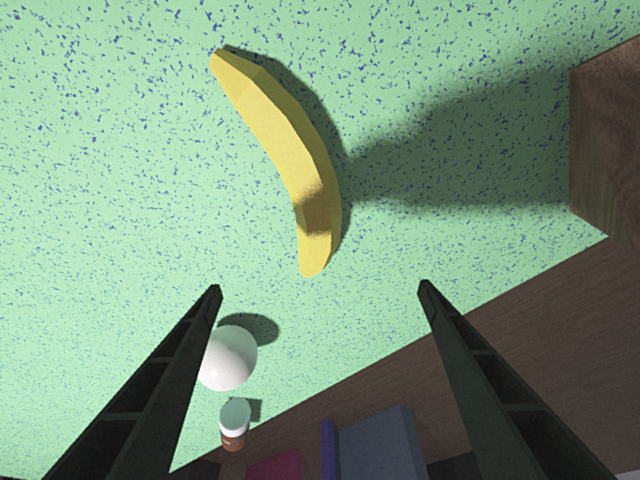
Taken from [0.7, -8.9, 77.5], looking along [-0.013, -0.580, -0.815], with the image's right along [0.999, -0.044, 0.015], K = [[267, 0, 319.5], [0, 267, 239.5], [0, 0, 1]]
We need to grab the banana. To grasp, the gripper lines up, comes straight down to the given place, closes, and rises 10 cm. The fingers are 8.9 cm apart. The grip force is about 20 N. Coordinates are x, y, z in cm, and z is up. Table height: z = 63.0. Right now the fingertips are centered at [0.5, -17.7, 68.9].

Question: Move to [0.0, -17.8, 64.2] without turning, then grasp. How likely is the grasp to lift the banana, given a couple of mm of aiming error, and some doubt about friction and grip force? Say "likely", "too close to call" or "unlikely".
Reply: too close to call

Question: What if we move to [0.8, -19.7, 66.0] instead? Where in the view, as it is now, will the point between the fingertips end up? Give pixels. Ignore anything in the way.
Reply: [326, 276]

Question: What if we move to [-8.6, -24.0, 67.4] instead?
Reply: [183, 346]
